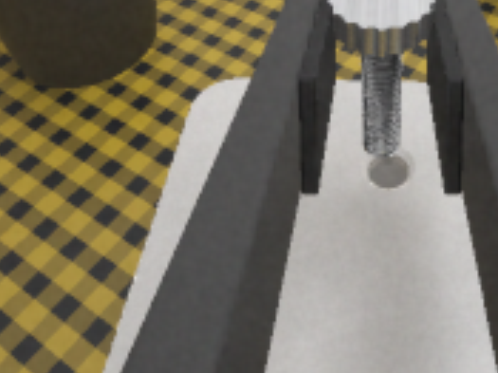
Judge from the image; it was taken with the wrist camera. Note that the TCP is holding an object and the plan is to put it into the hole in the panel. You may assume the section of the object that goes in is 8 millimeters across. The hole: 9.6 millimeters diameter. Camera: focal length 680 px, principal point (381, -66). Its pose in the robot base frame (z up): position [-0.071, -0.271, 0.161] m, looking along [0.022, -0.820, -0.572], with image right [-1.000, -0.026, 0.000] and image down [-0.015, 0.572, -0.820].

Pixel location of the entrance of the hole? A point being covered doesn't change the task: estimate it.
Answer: (388, 166)
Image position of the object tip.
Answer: (381, 144)
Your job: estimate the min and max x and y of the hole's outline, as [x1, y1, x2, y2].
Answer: [367, 149, 409, 184]
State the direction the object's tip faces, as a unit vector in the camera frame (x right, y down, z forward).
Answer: [0.00, 0.85, 0.52]
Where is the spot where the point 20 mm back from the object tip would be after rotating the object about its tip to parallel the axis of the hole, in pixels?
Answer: (381, 77)
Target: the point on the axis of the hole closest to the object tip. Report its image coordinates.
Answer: (388, 121)
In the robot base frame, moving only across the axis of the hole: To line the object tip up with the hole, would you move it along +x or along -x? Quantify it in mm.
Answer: 1.4 mm -x
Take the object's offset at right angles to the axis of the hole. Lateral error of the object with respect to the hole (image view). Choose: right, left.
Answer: Left
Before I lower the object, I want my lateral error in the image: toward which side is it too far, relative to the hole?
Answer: The left.
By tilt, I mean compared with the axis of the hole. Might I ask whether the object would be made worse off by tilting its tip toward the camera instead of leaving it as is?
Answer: Yes
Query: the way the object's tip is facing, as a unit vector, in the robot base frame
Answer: [0.00, 0.06, -1.00]
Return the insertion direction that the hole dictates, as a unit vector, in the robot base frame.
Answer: [0.00, 0.00, -1.00]
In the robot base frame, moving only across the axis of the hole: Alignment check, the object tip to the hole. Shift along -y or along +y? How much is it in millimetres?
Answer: 6.1 mm -y
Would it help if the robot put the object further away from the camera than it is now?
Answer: Yes
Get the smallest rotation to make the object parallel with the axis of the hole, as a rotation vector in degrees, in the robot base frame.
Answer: [-3, 0, 0]
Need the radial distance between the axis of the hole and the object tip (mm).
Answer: 6.2
